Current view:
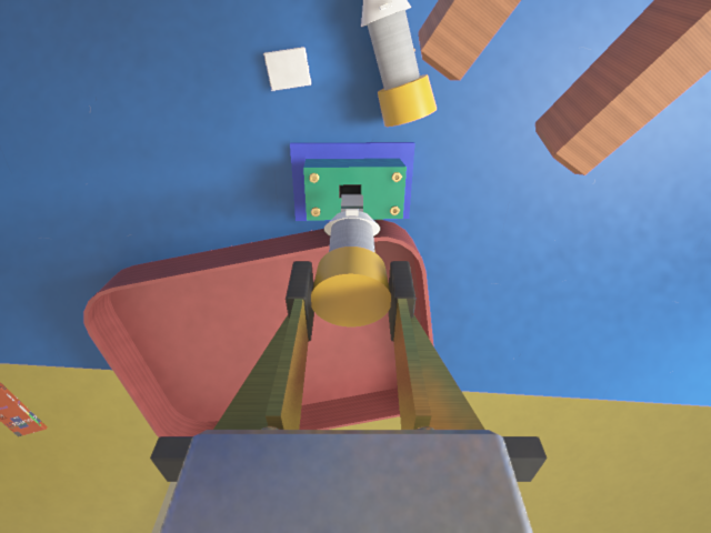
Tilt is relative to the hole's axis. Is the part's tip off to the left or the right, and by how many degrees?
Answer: The right, 5.6°
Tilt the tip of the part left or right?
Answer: Left
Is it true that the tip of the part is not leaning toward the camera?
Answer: No
